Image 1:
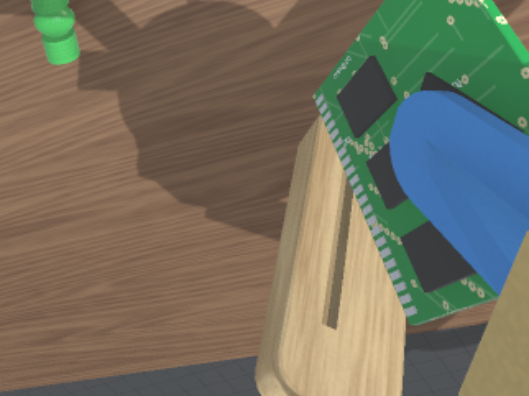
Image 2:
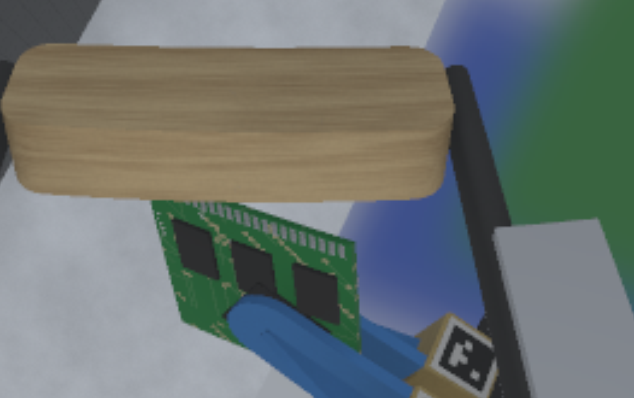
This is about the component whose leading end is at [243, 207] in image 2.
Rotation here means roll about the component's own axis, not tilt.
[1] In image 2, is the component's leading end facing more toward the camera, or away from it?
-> toward

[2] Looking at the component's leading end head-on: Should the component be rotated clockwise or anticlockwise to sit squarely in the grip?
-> anticlockwise

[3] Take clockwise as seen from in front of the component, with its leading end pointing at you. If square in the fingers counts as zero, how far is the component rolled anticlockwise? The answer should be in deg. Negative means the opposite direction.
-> -5

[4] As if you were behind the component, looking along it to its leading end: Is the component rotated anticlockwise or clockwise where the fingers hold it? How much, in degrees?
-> 5° anticlockwise
